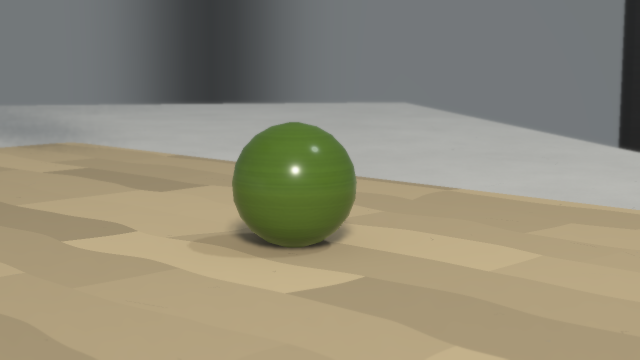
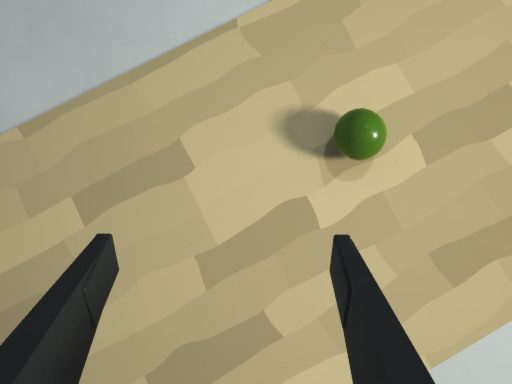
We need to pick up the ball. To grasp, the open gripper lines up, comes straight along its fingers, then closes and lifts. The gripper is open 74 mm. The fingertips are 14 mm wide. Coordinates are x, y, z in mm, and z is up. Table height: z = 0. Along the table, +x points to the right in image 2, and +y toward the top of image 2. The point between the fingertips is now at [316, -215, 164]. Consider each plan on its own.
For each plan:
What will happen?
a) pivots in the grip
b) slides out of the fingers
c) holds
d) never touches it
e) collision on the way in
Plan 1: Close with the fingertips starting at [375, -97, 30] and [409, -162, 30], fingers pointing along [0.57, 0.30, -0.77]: b
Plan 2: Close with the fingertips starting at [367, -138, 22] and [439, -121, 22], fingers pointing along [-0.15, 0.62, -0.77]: c
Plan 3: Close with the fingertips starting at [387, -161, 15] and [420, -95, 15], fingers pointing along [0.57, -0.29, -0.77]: c
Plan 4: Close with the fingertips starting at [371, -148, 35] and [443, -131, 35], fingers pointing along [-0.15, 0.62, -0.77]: d
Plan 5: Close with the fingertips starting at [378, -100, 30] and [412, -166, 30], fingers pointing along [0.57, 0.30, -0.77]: b
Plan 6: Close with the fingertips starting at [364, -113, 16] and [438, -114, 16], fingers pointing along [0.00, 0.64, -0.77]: c
